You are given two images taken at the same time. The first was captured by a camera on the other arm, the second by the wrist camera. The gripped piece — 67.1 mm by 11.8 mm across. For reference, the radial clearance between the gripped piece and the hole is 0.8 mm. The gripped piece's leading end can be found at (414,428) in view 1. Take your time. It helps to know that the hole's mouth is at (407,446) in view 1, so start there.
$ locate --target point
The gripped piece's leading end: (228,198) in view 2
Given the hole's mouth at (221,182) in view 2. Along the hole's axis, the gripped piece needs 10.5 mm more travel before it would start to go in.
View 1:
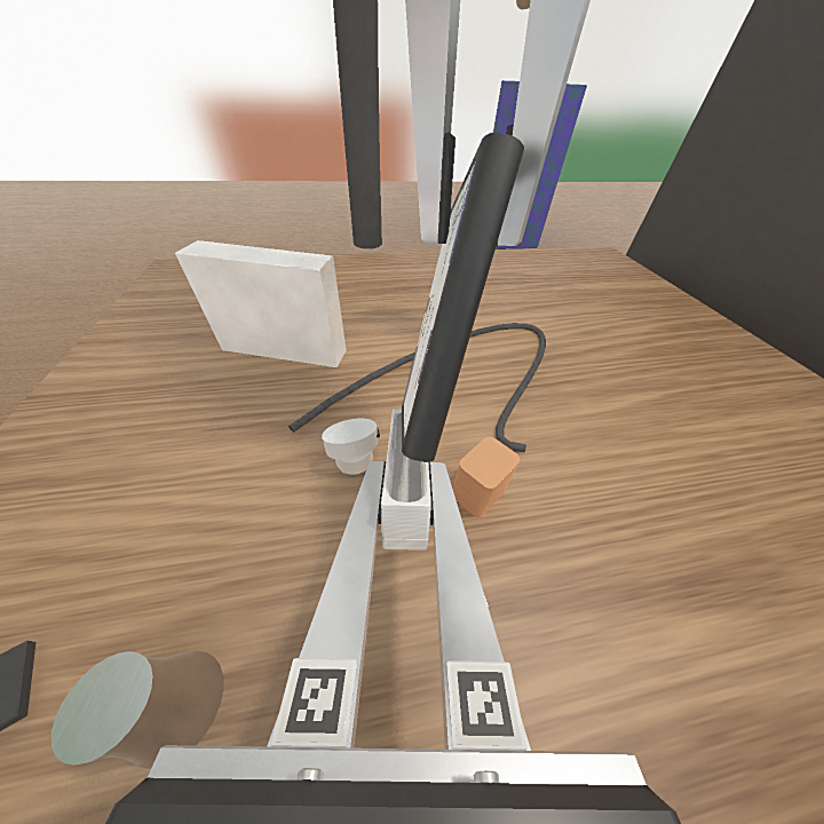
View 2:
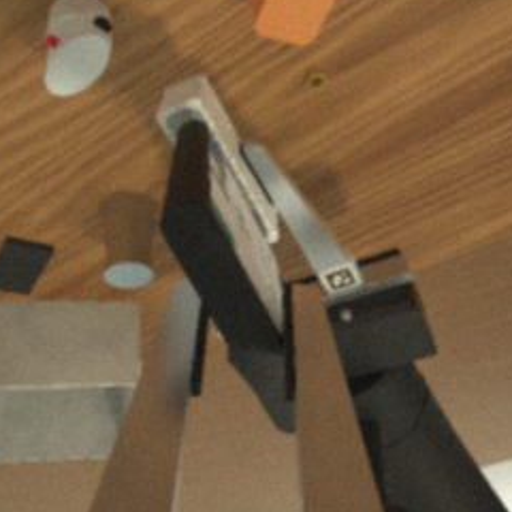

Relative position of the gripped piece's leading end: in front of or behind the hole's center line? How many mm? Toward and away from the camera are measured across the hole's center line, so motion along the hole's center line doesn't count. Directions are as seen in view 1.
In front, 1.9 mm
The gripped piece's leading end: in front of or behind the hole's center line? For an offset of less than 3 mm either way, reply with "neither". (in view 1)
neither
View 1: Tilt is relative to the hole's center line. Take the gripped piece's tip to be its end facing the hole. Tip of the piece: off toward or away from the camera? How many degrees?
Toward, 13°
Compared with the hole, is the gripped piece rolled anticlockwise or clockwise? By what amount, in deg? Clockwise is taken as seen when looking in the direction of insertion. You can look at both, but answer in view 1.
0 degrees
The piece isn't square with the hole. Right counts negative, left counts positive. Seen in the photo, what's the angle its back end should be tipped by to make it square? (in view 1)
12°
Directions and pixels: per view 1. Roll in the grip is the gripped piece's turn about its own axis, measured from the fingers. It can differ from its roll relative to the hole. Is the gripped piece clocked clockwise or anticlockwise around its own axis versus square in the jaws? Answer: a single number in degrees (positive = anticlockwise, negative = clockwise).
29
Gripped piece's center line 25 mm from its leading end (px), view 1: (429,373)
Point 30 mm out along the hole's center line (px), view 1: (409,385)
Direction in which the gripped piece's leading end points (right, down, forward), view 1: [-0.24, 0.94, 0.26]
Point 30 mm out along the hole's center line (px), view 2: (215,228)
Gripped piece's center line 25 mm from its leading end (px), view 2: (231,221)
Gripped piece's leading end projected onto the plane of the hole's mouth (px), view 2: (229,183)
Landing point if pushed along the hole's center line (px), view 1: (413,448)
